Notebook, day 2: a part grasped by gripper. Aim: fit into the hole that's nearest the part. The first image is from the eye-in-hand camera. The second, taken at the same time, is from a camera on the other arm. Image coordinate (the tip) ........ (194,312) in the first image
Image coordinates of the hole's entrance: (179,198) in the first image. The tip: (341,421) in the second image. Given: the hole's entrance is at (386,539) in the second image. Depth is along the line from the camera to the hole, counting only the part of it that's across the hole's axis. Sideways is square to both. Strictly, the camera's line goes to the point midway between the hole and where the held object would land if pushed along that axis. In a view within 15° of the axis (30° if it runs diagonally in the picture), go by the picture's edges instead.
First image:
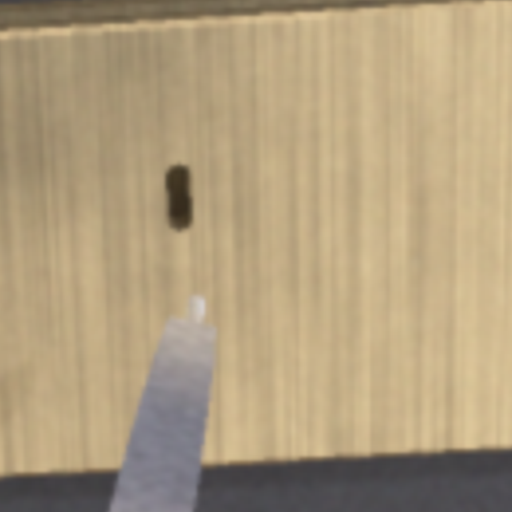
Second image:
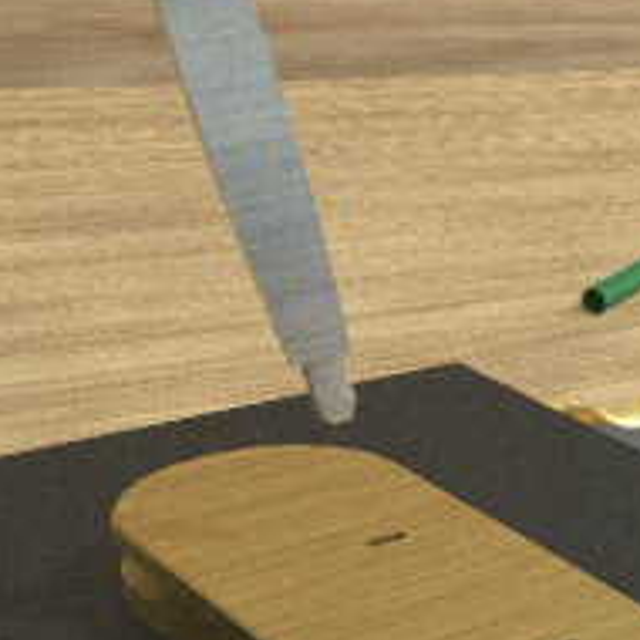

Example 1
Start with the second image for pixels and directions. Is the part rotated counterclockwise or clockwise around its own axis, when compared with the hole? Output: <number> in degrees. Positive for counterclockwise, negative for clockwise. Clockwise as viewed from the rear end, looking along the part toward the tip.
-13
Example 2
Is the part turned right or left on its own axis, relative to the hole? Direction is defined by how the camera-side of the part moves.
Left
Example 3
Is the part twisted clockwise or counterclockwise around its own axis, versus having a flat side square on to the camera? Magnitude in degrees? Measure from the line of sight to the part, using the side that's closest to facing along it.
Can't tell exactly from this view: probably between 1° clockwise and 36° counterclockwise. I'd look again from closer, or from another side.
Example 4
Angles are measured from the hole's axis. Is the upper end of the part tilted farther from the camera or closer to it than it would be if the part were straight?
farther
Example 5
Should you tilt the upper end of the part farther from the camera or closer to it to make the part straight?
closer
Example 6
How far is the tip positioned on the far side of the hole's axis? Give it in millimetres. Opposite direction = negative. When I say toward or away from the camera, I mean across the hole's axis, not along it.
-1.0
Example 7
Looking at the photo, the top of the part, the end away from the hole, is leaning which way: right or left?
left
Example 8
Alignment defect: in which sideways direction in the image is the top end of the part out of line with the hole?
Left
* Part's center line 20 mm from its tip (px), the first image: (155,492)
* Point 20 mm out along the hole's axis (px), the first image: (210,299)
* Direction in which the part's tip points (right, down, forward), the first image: [0.19, -0.44, 0.88]
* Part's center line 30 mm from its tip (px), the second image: (235,102)
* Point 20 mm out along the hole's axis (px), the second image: (365,349)
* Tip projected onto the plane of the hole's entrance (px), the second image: (355,546)
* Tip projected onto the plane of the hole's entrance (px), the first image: (175,244)
